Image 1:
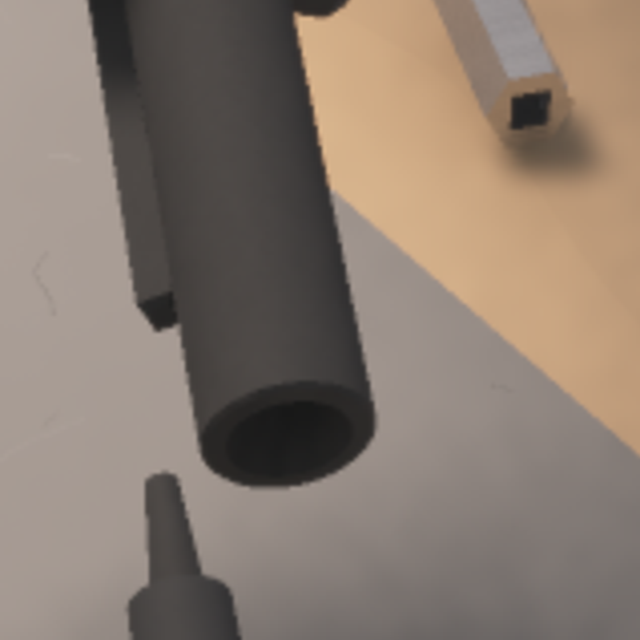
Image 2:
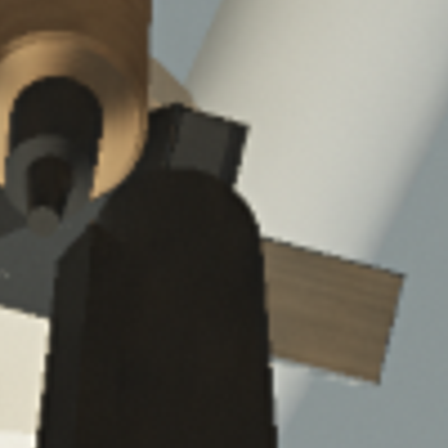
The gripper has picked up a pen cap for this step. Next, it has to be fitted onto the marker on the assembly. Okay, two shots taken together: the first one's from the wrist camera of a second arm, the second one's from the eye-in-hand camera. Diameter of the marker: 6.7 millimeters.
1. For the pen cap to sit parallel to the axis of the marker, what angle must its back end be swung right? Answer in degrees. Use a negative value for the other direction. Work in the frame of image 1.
0
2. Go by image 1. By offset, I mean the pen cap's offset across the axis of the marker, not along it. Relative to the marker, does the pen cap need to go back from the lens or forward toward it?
Forward toward the lens, 3.2 mm.
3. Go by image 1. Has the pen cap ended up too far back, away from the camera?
Yes
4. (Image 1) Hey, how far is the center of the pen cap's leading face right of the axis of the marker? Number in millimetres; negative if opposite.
7.8
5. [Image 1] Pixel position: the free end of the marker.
[161, 482]
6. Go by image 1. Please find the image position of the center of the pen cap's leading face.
[289, 440]
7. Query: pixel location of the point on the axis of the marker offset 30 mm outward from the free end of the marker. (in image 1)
[98, 77]
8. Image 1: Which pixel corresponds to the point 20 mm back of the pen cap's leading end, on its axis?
[239, 175]
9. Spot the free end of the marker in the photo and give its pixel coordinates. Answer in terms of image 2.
[43, 221]
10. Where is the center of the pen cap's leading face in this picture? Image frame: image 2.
[176, 247]
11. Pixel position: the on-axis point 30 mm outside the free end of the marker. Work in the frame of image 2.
[16, 419]
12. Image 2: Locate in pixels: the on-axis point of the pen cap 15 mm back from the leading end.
[175, 339]
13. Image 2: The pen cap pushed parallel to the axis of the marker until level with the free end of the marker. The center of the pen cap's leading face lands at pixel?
[176, 228]
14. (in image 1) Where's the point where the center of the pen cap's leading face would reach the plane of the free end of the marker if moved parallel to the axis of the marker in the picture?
[297, 488]
